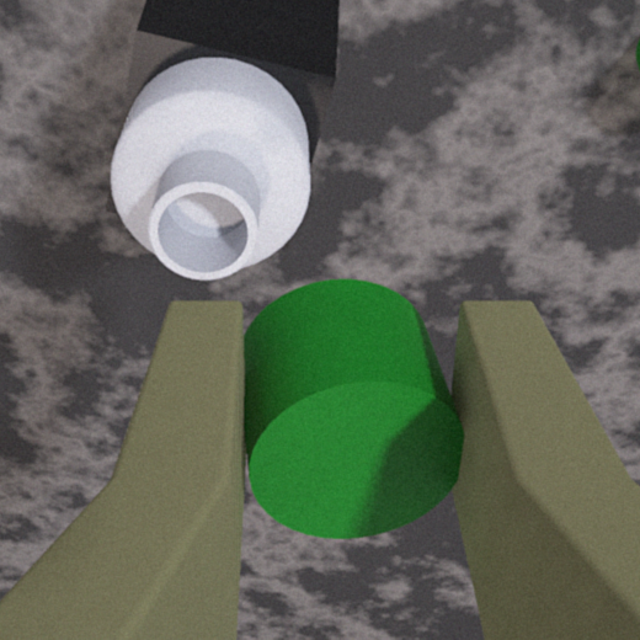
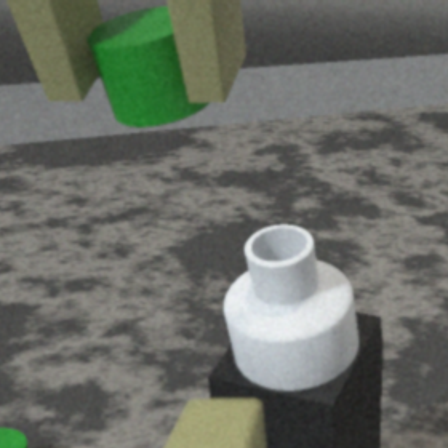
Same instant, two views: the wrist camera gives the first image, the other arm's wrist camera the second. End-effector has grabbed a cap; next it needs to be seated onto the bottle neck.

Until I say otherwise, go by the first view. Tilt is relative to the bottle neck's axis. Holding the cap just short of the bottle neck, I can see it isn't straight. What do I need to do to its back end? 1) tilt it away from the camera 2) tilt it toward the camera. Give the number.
2
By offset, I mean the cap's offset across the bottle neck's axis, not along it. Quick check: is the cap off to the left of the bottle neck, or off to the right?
It's off to the right.
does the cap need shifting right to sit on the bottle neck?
no
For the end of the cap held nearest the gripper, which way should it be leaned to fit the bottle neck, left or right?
left
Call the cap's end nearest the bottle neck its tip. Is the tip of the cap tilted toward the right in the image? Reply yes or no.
no
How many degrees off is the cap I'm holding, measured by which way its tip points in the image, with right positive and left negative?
-6.4°
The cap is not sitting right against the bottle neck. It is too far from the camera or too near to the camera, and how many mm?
Too near to the camera, by 6.7 mm.
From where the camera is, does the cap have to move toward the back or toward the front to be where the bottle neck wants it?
back
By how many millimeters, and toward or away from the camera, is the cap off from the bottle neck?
6.7 mm toward the camera.
